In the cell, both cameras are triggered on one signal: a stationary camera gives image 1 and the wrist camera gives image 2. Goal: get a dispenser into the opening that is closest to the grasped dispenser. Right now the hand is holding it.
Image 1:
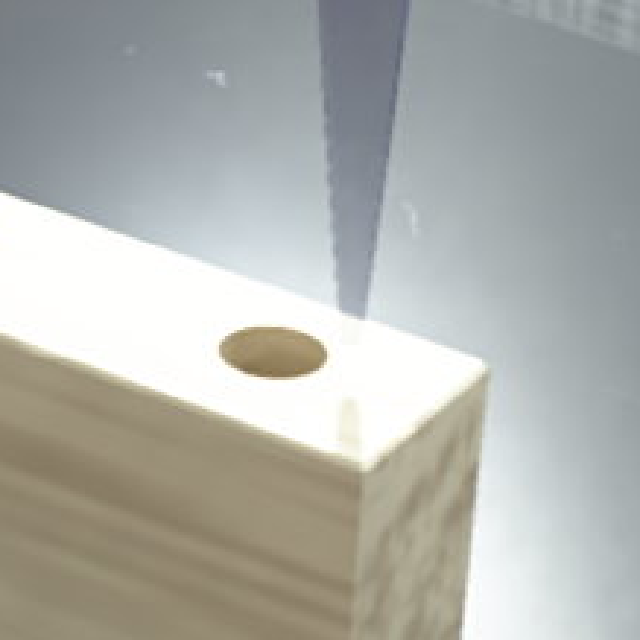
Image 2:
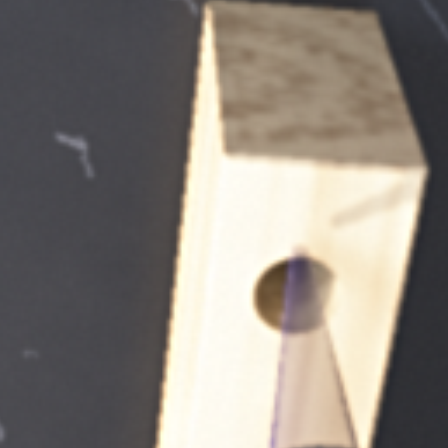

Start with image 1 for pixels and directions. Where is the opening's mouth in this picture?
(273, 352)

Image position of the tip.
(350, 343)

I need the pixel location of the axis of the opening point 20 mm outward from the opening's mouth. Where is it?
(284, 177)

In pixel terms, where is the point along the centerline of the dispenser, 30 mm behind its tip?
(361, 65)

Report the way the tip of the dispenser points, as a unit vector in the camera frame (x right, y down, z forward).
[-0.07, 0.88, 0.47]

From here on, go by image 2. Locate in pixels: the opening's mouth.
(296, 295)

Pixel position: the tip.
(299, 251)

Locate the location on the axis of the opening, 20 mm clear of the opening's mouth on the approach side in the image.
(309, 377)

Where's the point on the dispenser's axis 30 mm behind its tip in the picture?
(309, 390)

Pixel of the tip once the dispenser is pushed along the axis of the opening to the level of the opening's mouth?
(297, 238)

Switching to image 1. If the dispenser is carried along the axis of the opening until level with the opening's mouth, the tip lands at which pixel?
(348, 373)

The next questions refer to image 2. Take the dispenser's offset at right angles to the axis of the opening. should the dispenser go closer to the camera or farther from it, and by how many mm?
farther from the camera, 8.2 mm

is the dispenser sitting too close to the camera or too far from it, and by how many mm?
too close to the camera, 8.2 mm

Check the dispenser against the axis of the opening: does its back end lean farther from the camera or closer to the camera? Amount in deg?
Farther, 3°

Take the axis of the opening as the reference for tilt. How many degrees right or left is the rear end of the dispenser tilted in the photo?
3° left.
